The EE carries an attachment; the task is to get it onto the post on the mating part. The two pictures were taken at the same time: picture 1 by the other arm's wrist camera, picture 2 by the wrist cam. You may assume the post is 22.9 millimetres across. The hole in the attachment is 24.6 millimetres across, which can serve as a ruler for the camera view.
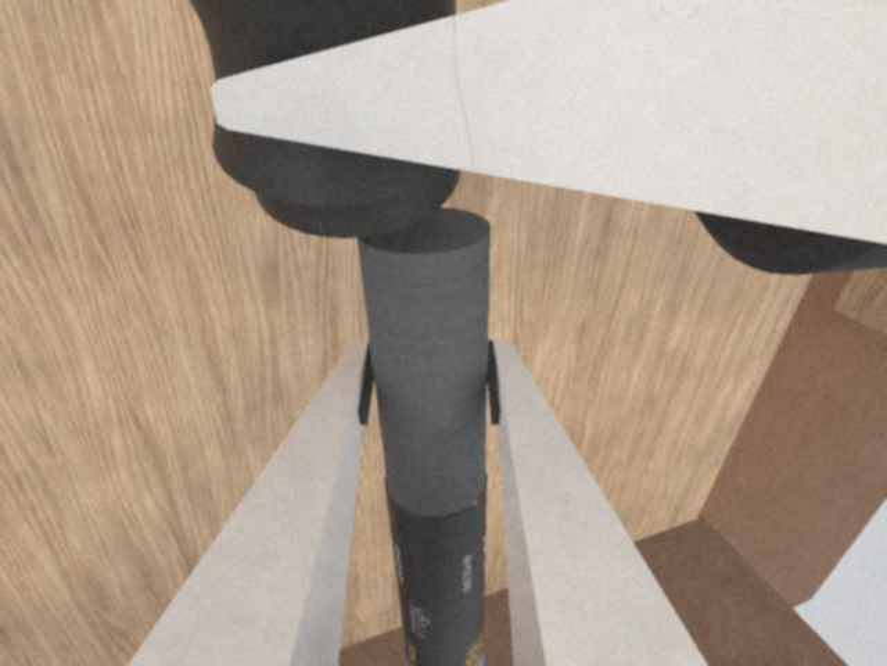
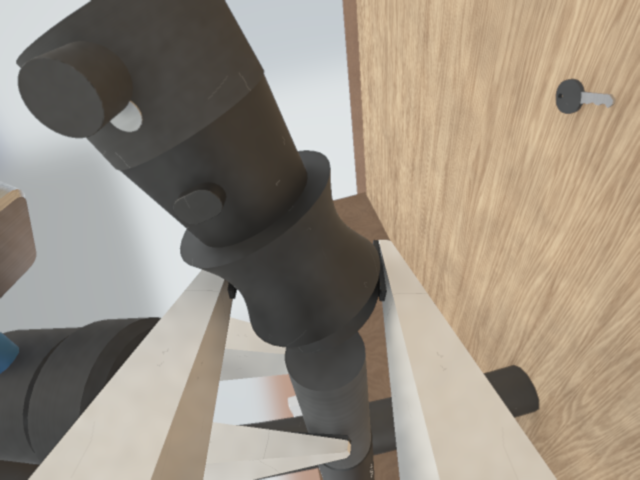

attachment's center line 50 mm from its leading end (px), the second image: [219, 156]
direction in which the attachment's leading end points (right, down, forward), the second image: [0.45, 0.70, 0.56]
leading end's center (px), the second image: [324, 301]
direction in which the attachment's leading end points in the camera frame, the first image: [0.01, 0.62, 0.78]
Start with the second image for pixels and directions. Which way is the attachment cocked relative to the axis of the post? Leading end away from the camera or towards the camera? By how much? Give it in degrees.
towards, 6°
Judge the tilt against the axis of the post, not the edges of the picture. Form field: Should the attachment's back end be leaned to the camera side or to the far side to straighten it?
The back end should be leaned 6° to the camera side.
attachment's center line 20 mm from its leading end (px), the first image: [336, 37]
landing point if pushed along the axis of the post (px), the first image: [364, 230]
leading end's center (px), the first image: [358, 171]
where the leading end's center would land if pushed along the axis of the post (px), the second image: [328, 322]
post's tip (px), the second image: [324, 351]
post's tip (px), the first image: [423, 227]
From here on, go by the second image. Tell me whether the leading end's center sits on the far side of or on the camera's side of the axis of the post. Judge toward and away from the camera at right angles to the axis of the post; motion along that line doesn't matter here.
far side
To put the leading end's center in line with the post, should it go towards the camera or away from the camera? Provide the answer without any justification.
towards
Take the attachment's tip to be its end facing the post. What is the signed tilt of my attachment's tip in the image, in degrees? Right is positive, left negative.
19°
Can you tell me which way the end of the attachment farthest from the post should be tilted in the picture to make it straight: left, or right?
Right
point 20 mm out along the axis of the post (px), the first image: [417, 100]
